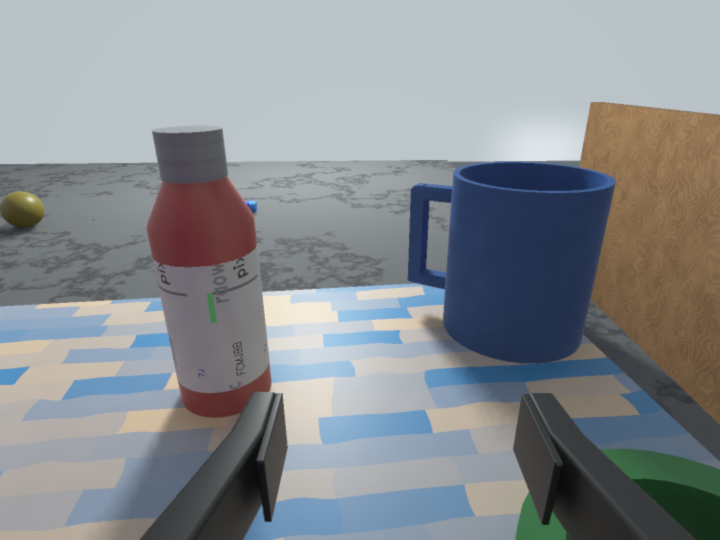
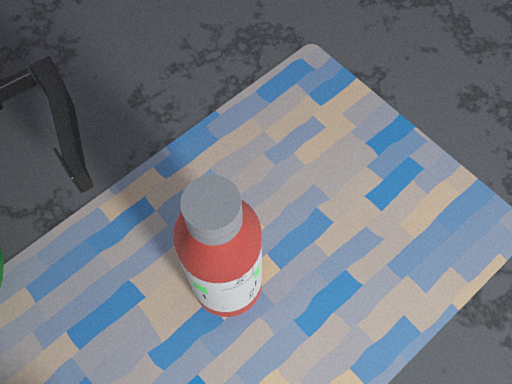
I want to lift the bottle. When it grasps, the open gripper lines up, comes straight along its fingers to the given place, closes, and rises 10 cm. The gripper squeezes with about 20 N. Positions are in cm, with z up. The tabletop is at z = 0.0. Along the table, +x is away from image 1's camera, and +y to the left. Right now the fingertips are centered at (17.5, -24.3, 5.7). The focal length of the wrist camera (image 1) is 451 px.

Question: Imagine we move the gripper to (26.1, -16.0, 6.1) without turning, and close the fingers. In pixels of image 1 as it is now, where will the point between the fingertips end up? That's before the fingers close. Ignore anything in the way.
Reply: (208, 288)

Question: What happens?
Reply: It's held firmly, and lifts cleanly.

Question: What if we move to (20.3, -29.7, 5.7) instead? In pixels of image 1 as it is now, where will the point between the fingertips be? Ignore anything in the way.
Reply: (543, 364)
